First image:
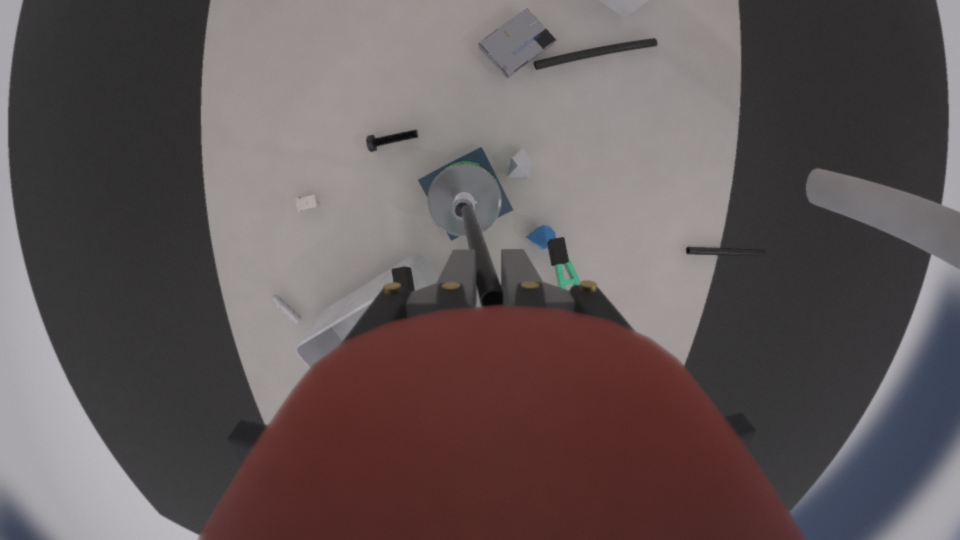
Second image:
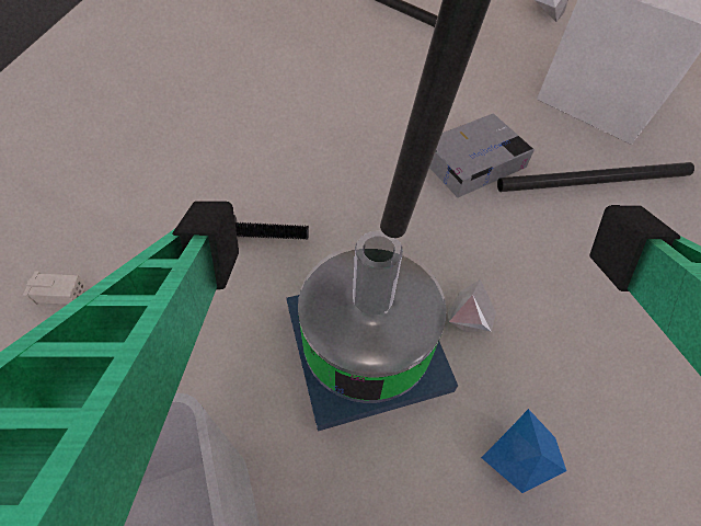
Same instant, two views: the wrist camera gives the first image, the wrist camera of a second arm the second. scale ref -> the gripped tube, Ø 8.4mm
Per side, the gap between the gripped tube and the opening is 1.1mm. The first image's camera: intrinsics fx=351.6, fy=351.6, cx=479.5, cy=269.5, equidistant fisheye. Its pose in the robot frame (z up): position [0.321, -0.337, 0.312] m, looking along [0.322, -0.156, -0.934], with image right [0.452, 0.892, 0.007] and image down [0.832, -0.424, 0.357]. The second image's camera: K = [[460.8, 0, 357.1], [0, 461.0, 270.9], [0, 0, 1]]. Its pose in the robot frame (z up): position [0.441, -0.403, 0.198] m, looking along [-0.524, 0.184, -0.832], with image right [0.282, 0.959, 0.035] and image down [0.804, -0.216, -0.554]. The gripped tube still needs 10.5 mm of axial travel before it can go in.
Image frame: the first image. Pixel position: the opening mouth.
(462, 209)

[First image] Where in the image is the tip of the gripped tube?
(467, 210)

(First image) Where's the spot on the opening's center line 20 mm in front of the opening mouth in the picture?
(461, 216)

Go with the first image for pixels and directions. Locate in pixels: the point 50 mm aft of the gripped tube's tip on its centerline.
(473, 234)

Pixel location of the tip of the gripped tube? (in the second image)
(393, 226)

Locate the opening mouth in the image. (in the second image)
(379, 248)

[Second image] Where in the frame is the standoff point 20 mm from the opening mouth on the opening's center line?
(384, 208)

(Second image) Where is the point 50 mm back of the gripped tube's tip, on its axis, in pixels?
(436, 93)

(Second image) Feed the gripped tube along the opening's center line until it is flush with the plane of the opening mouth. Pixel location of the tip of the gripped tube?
(390, 247)

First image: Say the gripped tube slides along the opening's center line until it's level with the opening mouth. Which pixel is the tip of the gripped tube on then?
(467, 207)

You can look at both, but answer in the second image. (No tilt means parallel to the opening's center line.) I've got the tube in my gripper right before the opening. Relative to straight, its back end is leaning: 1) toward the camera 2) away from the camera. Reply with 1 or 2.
1

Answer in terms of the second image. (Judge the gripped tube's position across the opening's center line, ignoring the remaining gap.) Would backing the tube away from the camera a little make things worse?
Yes

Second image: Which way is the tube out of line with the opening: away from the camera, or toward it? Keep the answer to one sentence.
It is out of line away from the camera.

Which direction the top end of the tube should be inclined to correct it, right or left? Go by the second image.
It should be inclined to the left.

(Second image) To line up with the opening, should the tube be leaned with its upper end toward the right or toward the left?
Its upper end should be leaned toward the left.

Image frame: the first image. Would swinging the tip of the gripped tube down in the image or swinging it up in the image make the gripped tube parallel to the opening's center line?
down

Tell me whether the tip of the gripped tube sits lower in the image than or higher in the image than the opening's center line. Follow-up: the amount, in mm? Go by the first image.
higher, 1.4 mm

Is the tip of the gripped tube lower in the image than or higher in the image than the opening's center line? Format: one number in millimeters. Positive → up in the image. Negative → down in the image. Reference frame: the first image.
1.4
